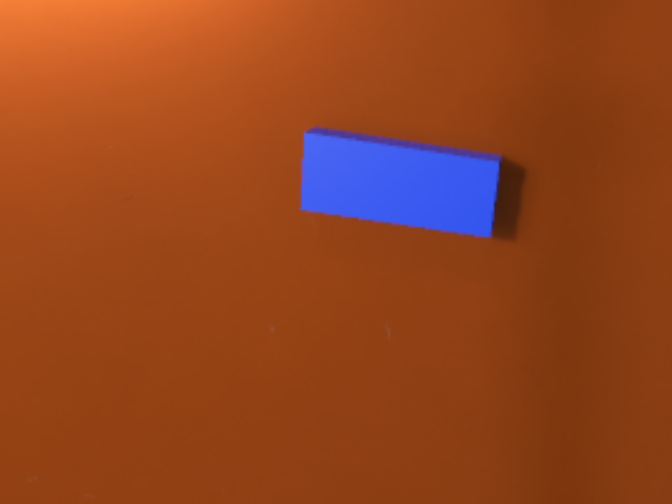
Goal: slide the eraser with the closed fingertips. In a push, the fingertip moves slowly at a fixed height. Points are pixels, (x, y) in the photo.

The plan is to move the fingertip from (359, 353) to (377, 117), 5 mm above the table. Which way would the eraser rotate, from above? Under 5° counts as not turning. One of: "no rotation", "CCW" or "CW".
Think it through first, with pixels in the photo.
In the photo, it goes mostly up.
The center of mass is at (402, 182).
The push's line passes left of the center of mass.
Pushing up, left of the center of mass, turns it clockwise.
Answer: CW
